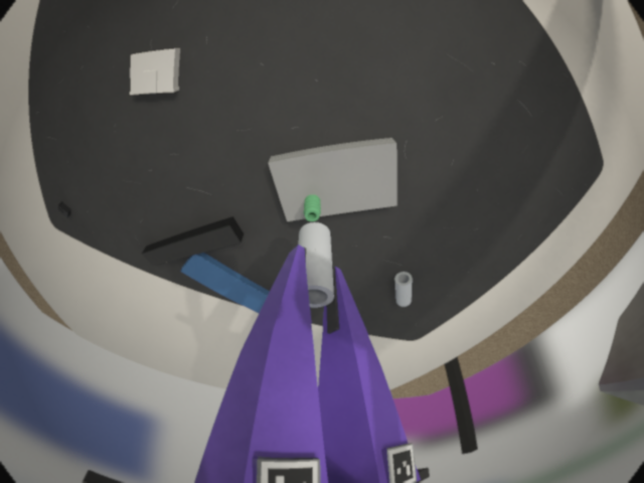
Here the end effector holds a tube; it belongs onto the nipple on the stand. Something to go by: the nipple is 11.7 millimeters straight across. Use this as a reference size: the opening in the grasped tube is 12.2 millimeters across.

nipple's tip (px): (312, 215)
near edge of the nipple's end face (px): (312, 210)
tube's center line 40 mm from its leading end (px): (314, 292)
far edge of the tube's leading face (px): (314, 245)
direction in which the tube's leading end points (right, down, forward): [-0.02, -0.68, 0.73]
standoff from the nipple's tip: 23.7 mm
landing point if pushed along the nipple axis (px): (314, 210)
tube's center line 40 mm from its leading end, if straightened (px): (314, 292)

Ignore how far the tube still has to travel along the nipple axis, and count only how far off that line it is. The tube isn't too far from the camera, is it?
No, it isn't.

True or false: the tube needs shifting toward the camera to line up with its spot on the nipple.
False
